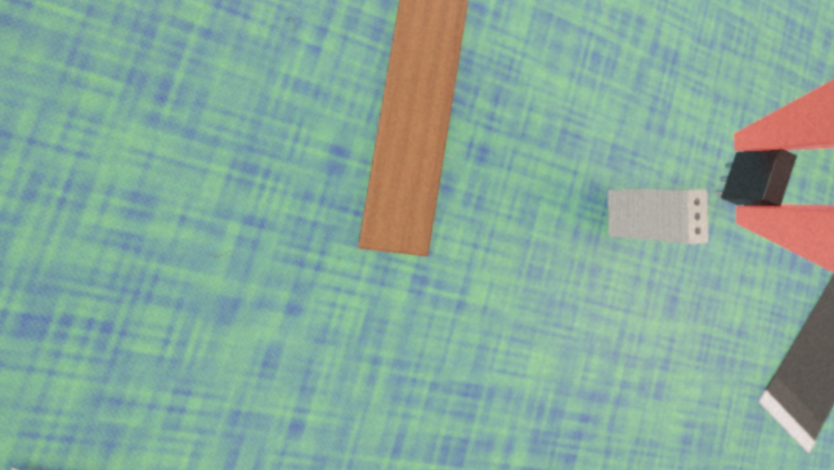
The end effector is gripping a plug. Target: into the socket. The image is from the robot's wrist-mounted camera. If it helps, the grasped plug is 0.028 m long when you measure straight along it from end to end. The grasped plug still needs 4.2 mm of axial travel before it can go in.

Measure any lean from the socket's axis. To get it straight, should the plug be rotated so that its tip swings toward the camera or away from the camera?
Toward the camera

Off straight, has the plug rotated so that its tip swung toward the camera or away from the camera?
Away from the camera
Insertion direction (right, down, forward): [-0.50, 0.03, 0.86]
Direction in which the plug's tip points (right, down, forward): [-0.24, 0.04, 0.97]
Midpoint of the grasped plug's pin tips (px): x=722, y=178
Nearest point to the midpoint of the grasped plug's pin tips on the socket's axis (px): x=709, y=217
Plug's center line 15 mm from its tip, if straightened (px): x=766, y=178

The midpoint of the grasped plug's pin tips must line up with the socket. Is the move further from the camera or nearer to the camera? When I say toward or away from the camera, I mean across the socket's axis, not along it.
Nearer

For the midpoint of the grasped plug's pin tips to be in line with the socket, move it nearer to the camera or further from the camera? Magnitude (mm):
3.9 mm nearer

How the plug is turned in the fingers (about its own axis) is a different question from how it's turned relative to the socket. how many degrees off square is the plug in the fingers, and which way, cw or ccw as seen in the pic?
22° cw
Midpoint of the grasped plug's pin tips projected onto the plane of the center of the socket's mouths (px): x=710, y=179
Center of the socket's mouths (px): x=698, y=216
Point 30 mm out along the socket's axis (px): x=789, y=221

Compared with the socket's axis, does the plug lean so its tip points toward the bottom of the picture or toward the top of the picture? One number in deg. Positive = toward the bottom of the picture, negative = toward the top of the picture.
0

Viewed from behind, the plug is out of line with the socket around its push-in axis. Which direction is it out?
Clockwise

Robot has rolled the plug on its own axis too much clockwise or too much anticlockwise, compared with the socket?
clockwise
